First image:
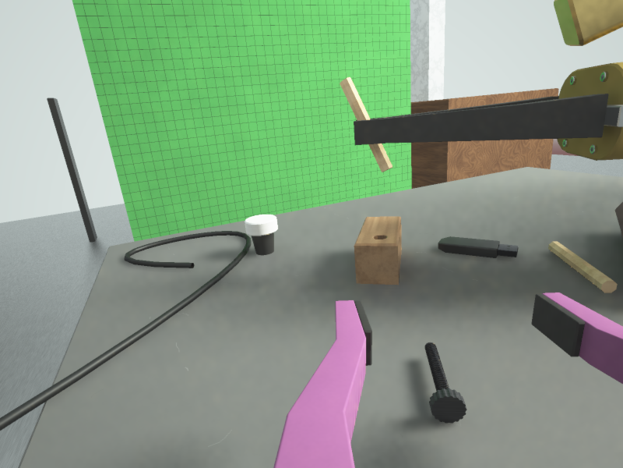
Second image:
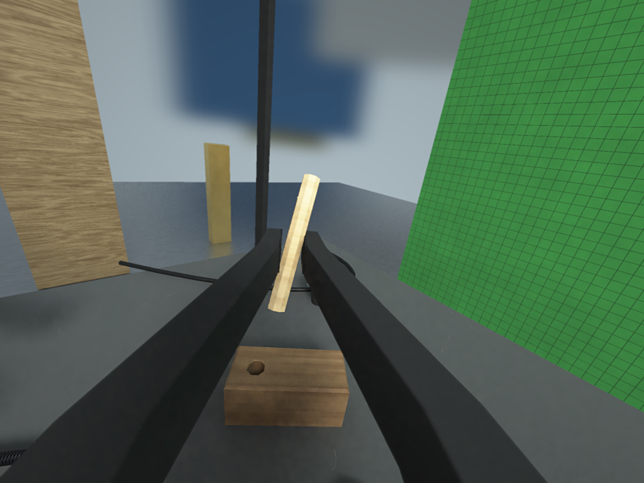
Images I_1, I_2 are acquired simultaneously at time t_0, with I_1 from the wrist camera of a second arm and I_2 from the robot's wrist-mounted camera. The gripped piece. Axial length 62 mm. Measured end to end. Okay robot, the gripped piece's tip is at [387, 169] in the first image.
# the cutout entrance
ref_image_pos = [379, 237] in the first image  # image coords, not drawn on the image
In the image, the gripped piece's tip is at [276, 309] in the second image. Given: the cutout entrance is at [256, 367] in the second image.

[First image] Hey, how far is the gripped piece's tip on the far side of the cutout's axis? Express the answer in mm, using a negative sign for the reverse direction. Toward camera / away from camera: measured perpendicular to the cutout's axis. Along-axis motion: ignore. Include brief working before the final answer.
The first image: tip at [387, 169], cutout at [379, 237]
The second image: tip at [276, 309], cutout at [256, 367]
Let g be the gap along the axis, d the offset away from the first image's camera, and s the offset to the right in the first image
s ≈ 6.1 mm
In the first image it looks 42.4 mm out along the axis: 0.94 g + 0.33 d = 42.4
In the second image it looks 7.9 mm across the axis (right is positive): 1.0 d - 0.09 s = 7.9
Solving: g = 42.1 mm, d = 8.4 mm
So: 8.4

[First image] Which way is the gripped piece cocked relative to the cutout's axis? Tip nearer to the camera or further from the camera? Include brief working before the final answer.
If it were straight, the gripped piece would be seen about 81° from end-on
It's seen about 93° from end-on
Its upper end leans 93 - 81 = 12° further from the camera, so its tip points nearer to the camera
So: nearer

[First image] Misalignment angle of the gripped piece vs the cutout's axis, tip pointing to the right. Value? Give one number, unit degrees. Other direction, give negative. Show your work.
Tip at [387, 169]
50 mm back along its center line: [353, 98]
If it were straight, that would be at [385, 85]
The difference has a component of 32.5 px to the left
At about 1.66 px/mm, that's 32.5 / 1.66 = 19.6 mm
Its upper end leans asin(19.6 / 50) = 23° that way, so its tip points to the right
So: 23
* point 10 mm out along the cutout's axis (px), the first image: [379, 222]
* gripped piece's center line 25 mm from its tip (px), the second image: [290, 255]
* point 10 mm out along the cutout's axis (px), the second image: [256, 352]
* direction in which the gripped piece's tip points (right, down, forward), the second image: [-0.25, 0.96, -0.07]
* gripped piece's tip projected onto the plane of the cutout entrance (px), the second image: [272, 376]
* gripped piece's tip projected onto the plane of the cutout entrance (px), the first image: [389, 232]
